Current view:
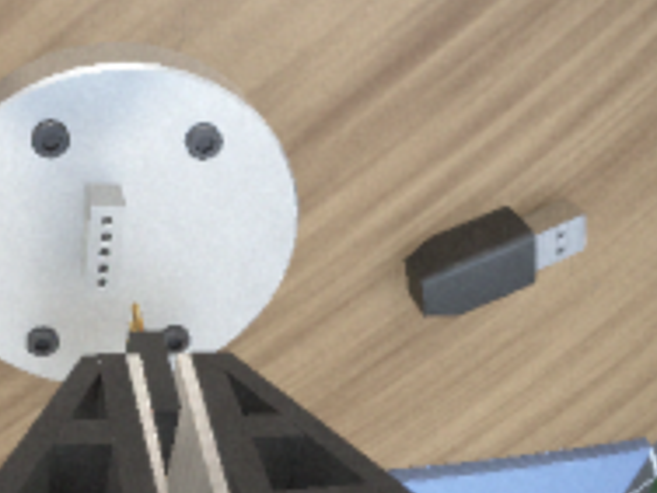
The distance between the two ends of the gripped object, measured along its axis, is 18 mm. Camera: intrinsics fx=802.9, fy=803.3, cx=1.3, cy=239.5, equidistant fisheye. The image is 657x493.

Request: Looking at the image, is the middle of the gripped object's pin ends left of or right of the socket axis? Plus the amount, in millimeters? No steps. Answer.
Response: Right, 1 mm
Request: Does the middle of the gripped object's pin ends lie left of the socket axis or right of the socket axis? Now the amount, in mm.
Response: Right, 1 mm
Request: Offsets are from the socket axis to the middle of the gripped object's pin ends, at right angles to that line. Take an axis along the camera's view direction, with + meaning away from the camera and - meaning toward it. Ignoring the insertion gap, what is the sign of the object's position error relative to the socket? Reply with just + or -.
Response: -
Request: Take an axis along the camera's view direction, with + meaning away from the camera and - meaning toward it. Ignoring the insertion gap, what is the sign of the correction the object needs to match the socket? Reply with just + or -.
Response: +
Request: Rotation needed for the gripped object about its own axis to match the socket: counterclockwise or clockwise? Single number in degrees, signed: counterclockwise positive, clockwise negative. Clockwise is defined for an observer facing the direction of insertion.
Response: 0
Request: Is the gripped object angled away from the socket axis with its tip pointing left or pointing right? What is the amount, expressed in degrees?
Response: 0°
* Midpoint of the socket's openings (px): (104, 253)
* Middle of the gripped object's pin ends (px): (130, 341)
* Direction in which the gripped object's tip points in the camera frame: [0.00, -0.53, 0.85]
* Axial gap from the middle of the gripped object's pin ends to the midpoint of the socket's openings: 22 mm
